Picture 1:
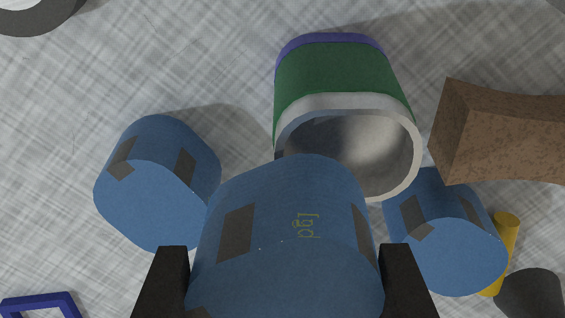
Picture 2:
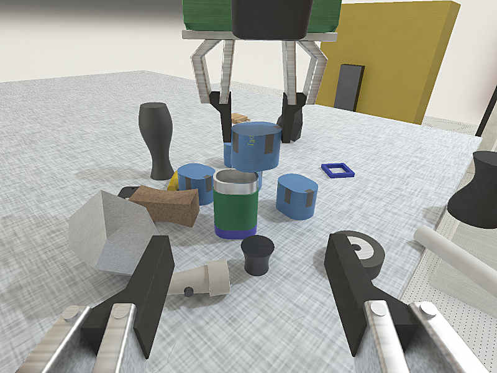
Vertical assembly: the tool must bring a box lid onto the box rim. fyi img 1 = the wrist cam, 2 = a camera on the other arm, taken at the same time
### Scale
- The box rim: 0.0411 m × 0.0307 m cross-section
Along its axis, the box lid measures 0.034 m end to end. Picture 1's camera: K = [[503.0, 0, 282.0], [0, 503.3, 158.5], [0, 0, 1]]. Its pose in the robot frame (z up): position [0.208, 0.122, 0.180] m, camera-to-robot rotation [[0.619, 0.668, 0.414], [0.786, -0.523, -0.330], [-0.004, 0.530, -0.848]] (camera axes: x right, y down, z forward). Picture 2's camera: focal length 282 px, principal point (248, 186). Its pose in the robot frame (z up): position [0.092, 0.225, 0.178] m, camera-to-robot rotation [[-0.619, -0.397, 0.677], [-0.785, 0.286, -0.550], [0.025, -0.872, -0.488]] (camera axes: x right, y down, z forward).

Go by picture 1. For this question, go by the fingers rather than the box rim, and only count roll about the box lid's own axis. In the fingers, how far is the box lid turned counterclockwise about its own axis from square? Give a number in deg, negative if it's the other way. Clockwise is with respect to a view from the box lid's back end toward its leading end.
25
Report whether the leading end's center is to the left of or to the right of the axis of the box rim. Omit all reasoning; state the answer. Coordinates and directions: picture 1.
left
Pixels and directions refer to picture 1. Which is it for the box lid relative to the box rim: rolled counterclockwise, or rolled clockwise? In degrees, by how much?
25° counterclockwise
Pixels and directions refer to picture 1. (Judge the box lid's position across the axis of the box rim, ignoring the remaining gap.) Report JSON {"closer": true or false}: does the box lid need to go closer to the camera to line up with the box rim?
{"closer": true}
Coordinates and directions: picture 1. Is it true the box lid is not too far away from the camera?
No
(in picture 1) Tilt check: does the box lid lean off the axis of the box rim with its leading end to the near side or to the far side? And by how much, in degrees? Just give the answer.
1° to the far side
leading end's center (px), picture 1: (285, 213)
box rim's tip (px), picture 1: (348, 158)
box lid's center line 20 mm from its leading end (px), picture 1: (284, 262)
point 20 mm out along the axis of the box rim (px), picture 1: (356, 201)
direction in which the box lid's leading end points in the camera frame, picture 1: [0.02, -0.51, 0.86]
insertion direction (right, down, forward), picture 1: [0.00, -0.53, 0.85]
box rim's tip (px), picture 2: (235, 175)
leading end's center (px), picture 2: (254, 163)
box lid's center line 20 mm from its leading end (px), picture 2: (255, 143)
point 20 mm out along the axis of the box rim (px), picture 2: (235, 155)
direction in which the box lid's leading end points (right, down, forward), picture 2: [-0.04, 0.86, 0.51]
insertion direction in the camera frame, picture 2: [-0.02, 0.87, 0.49]
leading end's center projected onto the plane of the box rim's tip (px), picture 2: (254, 169)
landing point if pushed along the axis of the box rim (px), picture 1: (285, 200)
